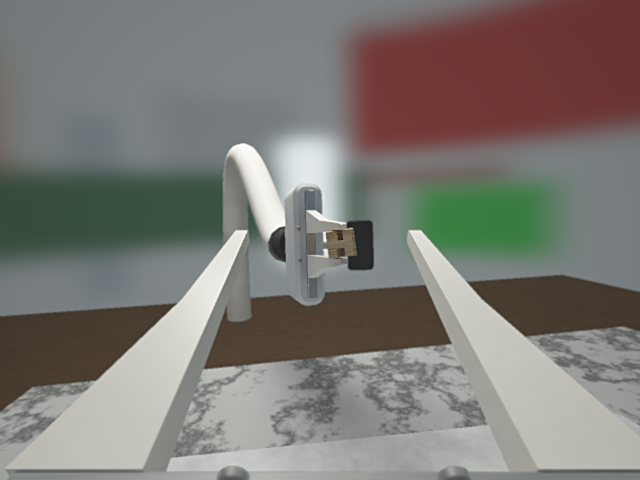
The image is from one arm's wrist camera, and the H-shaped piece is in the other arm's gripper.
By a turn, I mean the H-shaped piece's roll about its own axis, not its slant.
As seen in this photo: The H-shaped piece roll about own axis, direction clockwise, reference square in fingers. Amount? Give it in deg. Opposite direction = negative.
-6
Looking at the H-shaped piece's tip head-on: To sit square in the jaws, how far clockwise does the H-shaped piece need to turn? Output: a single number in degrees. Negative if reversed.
+6
